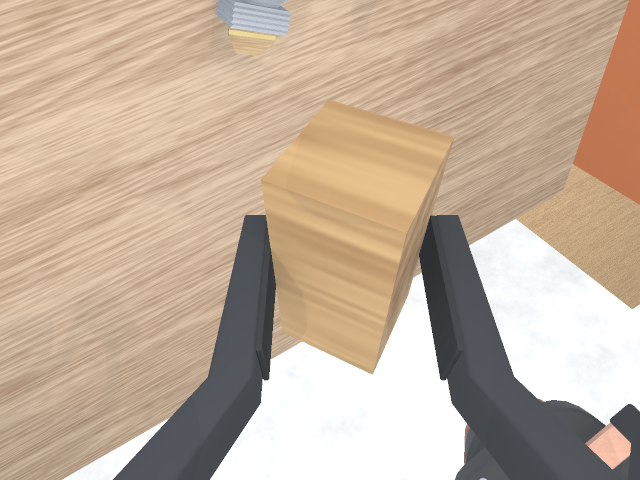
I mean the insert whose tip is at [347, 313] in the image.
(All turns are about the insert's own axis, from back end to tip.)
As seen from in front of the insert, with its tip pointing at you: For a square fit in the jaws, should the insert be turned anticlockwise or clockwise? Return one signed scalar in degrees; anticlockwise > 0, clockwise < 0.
-27

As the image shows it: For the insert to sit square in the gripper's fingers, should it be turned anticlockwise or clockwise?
anticlockwise

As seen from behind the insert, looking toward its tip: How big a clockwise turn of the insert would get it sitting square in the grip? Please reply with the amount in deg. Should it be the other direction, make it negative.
-27

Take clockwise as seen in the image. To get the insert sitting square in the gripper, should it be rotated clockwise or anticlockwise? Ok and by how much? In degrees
27° anticlockwise
